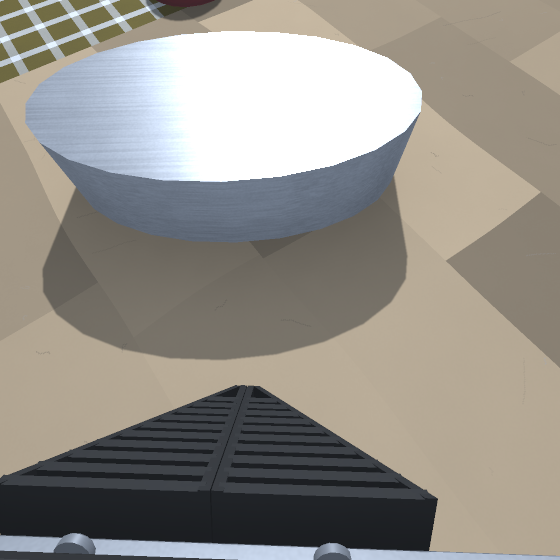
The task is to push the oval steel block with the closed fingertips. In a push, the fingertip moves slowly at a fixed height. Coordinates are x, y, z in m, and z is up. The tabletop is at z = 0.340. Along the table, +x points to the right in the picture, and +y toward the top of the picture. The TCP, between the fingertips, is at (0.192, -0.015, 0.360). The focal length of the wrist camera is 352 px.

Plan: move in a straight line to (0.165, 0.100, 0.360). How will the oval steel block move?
It slides, and turns clockwise by about 30° (seen from above).

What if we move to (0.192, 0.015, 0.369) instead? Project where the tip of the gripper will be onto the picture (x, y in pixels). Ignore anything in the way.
(248, 290)
